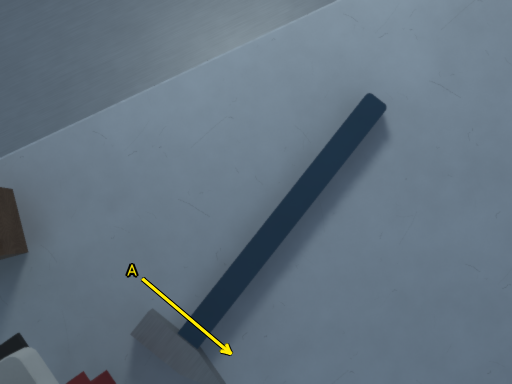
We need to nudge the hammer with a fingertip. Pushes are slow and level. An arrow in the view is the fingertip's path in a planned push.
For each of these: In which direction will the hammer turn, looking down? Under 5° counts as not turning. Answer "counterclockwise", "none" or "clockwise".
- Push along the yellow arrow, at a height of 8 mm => clockwise
